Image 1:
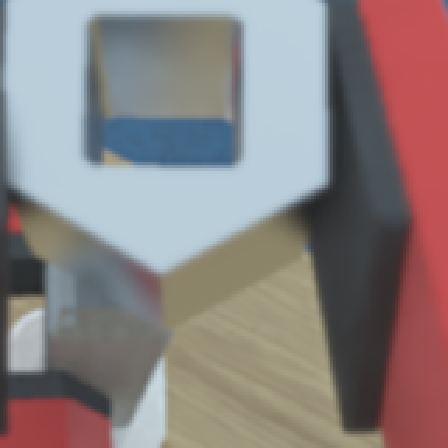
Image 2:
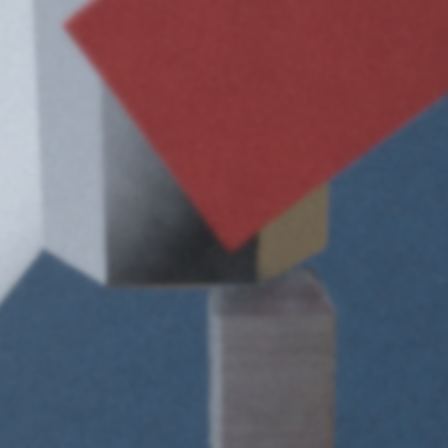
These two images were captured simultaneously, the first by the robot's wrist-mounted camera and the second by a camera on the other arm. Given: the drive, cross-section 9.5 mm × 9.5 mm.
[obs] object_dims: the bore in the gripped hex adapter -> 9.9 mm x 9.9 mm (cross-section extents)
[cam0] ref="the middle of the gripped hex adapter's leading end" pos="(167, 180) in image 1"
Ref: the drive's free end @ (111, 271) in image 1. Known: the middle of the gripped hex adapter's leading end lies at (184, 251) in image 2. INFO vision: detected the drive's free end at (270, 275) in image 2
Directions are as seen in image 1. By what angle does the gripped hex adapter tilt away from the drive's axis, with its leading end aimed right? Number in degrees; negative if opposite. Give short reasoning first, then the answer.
Leading end at (167, 180)
20 mm back along its center line: (164, 113)
If it were straight, that would be at (189, 108)
The difference has a component of 24.8 px left
At about 15.34 px/mm, that's 24.8 / 15.34 = 1.6 mm
Its back end leans asin(1.6 / 20) = 5° that way, so its leading end points right
Answer: 5
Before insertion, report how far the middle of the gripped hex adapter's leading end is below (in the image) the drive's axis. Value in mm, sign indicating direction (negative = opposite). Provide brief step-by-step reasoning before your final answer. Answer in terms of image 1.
Leading end at (167, 180), drive at (111, 271)
Gap along the axis ≈ 1.2 mm
Pushed straight on, it lands at (166, 184)
Its miss has a component of 87.2 px up in the image
Scale that way ≈ 13.0 px/mm
Offset = 87.2 / 13.0 = 6.7 mm
Answer: -6.7
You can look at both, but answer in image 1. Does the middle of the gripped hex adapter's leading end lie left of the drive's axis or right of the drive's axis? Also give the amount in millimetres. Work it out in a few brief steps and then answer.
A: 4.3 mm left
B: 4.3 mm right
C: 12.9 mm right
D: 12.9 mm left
Leading end at (167, 180), drive at (111, 271)
Gap along the axis ≈ 1.2 mm
Pushed straight on, it lands at (166, 184)
Its miss has a component of 57.1 px right
Scale that way ≈ 13.24 px/mm
Offset = 57.1 / 13.24 = 4.3 mm
Answer: B
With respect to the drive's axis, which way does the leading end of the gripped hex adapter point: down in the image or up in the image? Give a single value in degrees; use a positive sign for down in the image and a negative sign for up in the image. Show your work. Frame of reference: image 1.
Leading end at (167, 180)
20 mm back along its center line: (164, 113)
If it were straight, that would be at (189, 108)
The difference has a component of 4.2 px down in the image
At about 14.78 px/mm, that's 4.2 / 14.78 = 0.3 mm
Its back end leans asin(0.3 / 20) = 1° that way, so its leading end points up in the image
Answer: -1
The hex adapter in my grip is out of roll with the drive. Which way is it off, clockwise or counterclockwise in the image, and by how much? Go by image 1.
Clockwise, by 3°.
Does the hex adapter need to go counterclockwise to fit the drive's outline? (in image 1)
Yes
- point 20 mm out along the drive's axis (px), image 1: (123, 213)
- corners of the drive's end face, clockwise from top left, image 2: (219, 266), (314, 263), (324, 285), (223, 288)
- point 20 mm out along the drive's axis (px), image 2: (270, 10)
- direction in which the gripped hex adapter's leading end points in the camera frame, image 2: [0.01, 0.90, 0.44]
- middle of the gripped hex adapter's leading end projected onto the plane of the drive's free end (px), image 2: (184, 266)
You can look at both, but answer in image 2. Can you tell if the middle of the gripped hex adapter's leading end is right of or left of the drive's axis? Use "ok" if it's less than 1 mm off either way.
left
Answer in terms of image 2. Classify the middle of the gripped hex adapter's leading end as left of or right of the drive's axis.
left
